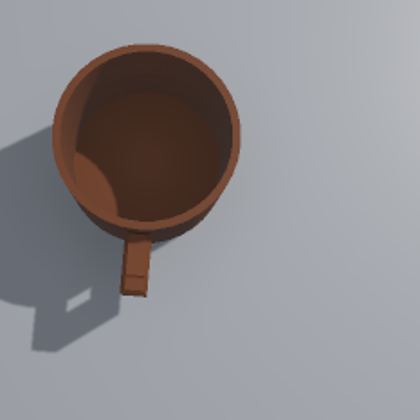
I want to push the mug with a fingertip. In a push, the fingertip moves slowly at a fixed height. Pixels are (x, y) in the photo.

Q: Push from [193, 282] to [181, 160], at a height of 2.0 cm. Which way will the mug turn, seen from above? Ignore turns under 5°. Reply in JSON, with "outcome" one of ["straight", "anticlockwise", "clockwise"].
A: {"outcome": "anticlockwise"}

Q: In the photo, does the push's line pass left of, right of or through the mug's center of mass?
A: Right of it

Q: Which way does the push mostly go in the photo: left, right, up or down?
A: up
